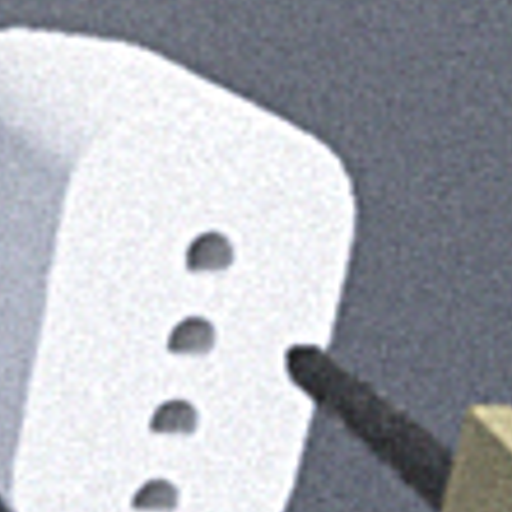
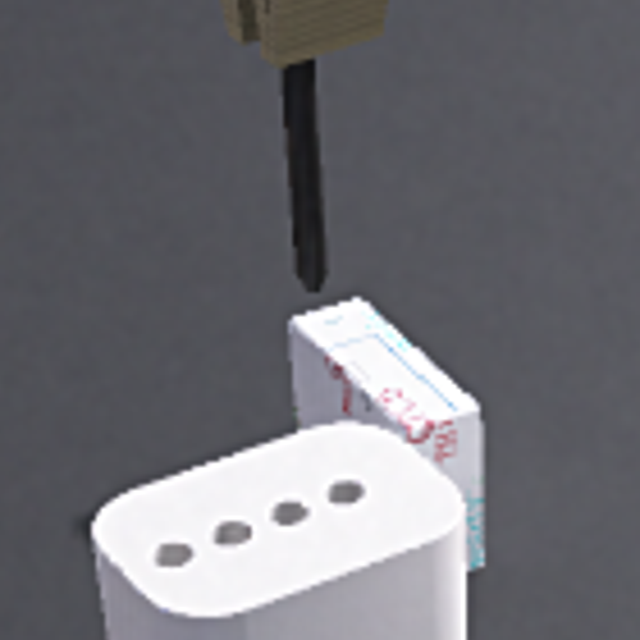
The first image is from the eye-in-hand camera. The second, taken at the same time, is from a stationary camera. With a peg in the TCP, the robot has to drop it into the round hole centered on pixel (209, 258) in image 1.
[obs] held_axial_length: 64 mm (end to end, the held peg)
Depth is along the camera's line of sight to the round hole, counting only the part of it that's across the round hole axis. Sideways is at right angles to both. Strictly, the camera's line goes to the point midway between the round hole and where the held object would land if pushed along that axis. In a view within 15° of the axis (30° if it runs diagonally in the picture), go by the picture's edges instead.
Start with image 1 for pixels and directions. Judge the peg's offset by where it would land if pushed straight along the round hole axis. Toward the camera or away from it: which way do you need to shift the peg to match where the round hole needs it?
Away

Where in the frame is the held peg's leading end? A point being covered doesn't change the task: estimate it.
[293, 354]

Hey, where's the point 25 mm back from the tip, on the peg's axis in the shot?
[416, 457]

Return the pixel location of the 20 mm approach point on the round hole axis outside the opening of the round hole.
[284, 316]

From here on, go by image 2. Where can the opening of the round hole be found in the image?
[343, 492]

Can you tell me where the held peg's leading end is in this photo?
[313, 289]

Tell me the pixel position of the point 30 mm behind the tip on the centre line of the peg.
[299, 102]

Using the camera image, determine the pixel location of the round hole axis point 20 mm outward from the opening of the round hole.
[336, 384]

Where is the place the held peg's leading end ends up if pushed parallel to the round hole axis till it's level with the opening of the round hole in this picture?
[326, 474]

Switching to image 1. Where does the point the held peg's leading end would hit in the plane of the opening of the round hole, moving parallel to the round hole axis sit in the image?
[164, 251]

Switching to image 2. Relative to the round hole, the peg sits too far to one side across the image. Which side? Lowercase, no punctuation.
left

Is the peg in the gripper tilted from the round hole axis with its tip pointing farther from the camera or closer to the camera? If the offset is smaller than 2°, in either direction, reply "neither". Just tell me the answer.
neither
